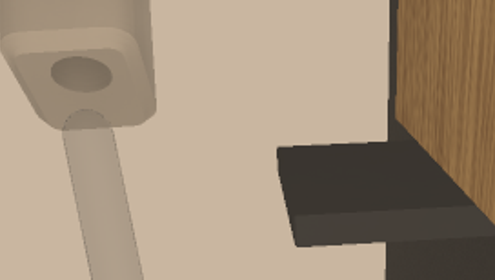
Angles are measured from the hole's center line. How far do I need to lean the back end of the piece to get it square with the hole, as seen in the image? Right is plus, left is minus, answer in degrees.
-8.5°
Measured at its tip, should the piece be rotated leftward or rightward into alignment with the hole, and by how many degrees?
Rightward, 8.5°
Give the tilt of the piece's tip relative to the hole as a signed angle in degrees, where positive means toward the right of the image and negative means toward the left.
-8.5°
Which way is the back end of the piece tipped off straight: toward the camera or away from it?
The back end is tipped away from the camera.
